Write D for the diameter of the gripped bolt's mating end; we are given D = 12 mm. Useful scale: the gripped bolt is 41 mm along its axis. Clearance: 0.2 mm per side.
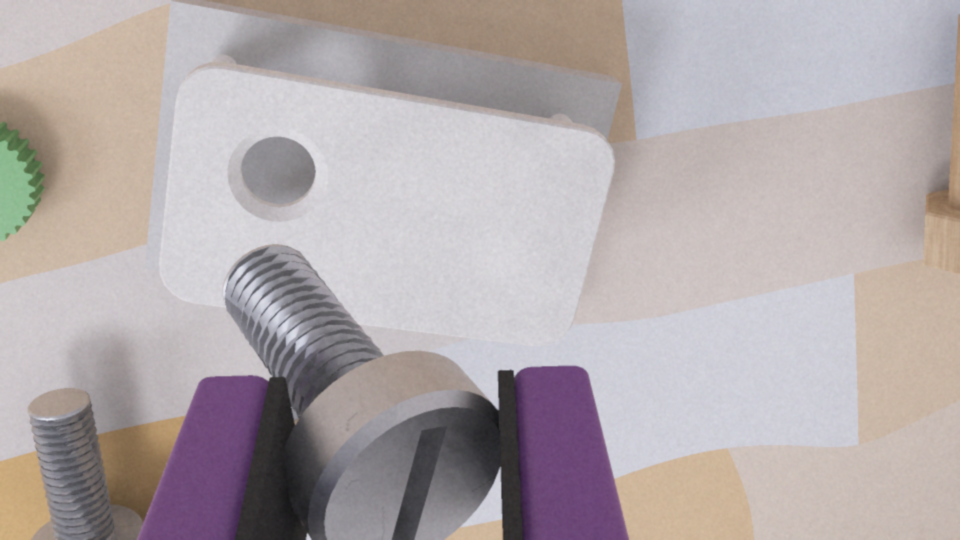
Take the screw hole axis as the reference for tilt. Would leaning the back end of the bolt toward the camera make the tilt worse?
No
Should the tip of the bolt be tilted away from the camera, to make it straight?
Yes
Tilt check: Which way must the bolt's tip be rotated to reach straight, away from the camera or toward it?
The tip must be rotated 7° away from the camera.
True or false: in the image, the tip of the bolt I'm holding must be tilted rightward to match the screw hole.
True
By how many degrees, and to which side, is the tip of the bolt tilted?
25° to the left
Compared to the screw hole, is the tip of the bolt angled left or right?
Left.
